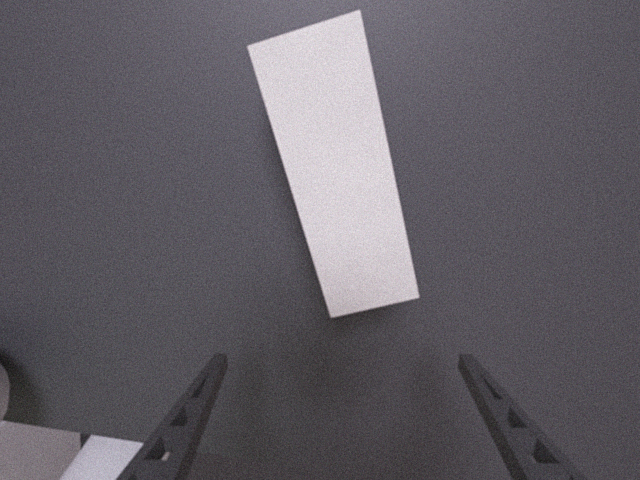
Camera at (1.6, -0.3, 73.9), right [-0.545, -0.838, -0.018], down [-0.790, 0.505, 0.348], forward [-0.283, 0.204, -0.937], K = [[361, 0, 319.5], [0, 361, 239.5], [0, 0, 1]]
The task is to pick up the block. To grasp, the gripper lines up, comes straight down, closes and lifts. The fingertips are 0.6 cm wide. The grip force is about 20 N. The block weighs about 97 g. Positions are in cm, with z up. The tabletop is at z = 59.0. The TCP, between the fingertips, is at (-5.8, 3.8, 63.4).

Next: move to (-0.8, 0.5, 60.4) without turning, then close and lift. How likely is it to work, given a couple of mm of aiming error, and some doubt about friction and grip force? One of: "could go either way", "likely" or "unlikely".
likely

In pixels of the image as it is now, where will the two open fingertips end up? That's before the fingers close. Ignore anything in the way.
(235, 177) and (454, 175)

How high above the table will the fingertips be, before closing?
1.4 cm
